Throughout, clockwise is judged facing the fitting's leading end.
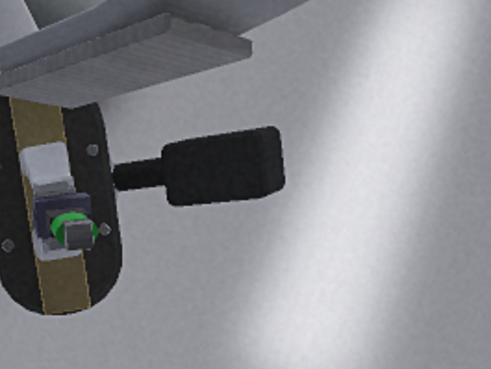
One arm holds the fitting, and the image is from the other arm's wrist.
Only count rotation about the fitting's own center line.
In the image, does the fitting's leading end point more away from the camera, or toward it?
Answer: toward
